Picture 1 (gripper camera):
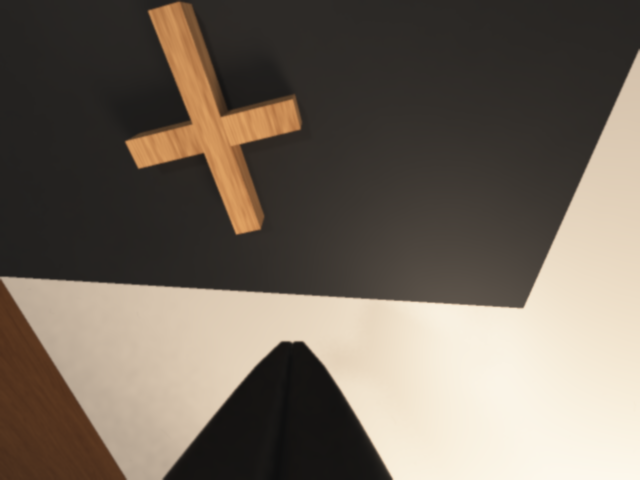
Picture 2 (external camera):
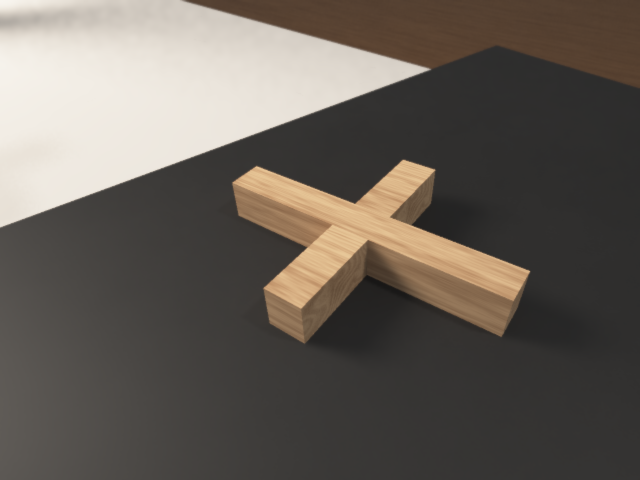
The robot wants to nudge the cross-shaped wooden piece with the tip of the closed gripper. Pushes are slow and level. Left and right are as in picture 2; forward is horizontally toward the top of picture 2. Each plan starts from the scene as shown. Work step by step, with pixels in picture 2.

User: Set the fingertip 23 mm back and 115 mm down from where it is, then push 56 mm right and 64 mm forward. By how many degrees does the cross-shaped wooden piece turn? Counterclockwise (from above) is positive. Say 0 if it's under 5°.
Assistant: Center of mass: (360, 238)
Path: (181, 288) to (338, 177)
Looking along the push, its line passes 34 mm left of the center of mass.
Pushing on the left turns it clockwise.
Answer: -45

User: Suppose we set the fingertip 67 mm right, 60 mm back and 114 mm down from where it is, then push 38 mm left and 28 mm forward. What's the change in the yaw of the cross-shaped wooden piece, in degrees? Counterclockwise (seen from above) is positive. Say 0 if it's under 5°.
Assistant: Center of mass: (360, 238)
Path: (390, 376) to (261, 303)
Looking along the push, its line passes 44 mm left of the center of mass.
Pushing on the left turns it clockwise.
Answer: -22
